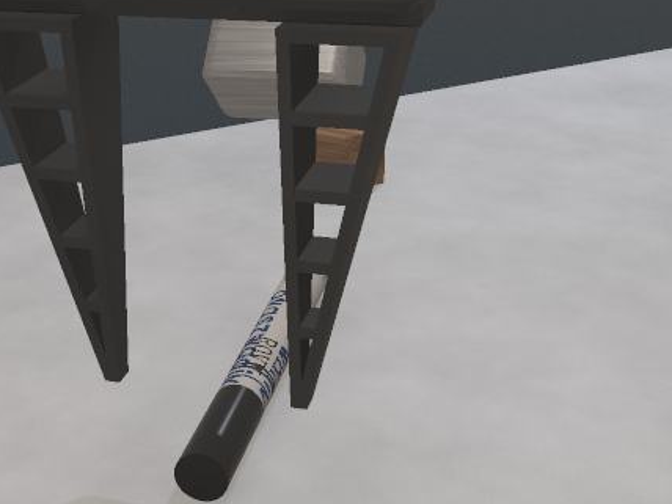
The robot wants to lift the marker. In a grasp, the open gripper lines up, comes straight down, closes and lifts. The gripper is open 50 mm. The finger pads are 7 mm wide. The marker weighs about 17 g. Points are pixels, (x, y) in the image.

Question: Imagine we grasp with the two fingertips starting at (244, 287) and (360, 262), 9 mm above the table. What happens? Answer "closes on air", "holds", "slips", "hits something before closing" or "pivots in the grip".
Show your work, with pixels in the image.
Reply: Way in: clear.
The fingers overlap it by 7 mm from their tips.
They meet a corner or a slope.
That's too steep for friction to hold.
Answer: slips
